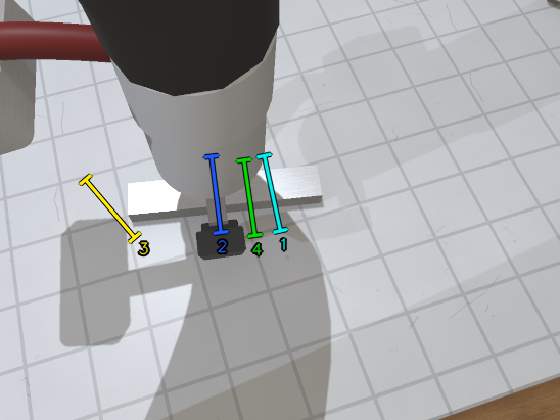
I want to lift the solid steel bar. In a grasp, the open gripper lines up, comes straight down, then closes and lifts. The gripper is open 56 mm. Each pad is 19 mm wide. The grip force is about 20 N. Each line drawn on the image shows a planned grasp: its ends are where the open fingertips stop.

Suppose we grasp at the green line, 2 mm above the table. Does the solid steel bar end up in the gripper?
Yes
